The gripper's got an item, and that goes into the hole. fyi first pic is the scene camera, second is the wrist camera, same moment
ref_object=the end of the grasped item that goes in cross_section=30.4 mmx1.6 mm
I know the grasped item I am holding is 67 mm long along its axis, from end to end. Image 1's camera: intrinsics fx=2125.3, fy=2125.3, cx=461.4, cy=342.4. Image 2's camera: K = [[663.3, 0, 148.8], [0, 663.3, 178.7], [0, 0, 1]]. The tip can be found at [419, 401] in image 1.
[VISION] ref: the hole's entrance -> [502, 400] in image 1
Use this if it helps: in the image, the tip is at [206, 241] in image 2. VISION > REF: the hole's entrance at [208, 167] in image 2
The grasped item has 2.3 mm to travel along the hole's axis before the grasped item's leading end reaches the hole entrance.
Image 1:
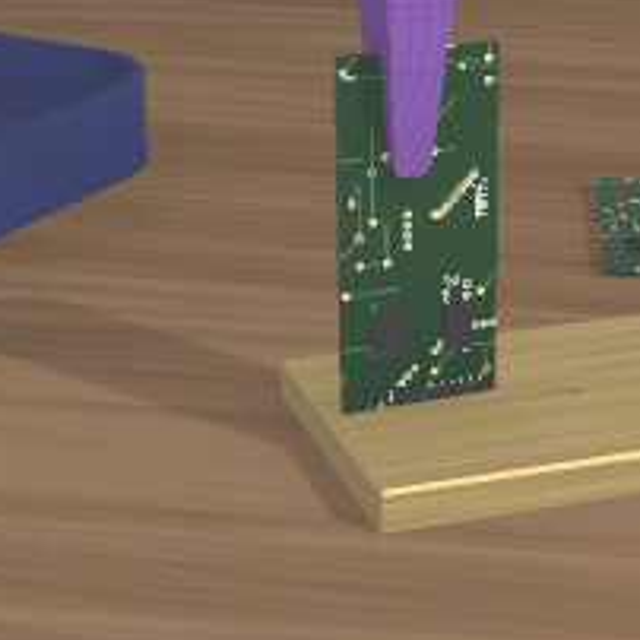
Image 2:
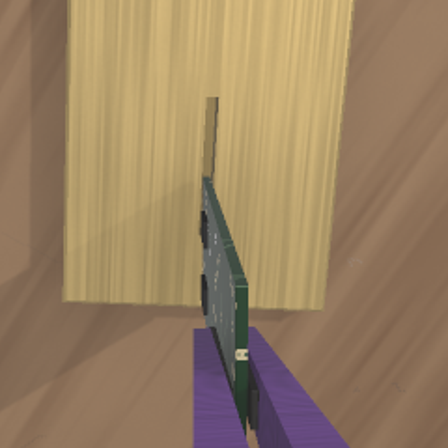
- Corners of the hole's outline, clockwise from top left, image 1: [420, 408], [576, 386], [582, 392], [425, 414]
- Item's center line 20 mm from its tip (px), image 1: [418, 299]
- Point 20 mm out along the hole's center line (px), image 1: [504, 301]
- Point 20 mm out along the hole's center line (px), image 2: [217, 186]
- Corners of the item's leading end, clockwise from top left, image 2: [202, 175], [209, 175], [209, 304], [202, 305]
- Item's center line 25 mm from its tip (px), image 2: [214, 281]
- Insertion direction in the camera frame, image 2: [0.00, -0.20, 0.98]
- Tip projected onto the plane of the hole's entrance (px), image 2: [205, 238]
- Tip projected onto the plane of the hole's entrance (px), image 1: [418, 412]
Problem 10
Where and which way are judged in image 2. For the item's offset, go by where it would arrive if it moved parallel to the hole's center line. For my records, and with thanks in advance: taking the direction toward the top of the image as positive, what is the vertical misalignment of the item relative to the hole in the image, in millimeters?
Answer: -16.6 mm
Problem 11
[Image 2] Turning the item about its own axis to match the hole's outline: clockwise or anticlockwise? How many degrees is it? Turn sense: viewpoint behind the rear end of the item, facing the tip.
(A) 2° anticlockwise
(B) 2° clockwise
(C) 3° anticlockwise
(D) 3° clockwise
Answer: D
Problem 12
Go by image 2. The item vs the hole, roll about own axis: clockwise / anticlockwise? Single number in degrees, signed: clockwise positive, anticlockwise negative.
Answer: -3
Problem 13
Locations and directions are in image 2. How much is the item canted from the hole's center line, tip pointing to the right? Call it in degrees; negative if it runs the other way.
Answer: 1
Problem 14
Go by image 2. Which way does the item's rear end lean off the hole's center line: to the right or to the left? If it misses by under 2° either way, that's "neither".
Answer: neither
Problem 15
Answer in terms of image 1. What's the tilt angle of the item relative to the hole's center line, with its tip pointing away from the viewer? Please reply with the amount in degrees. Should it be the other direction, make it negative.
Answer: -1
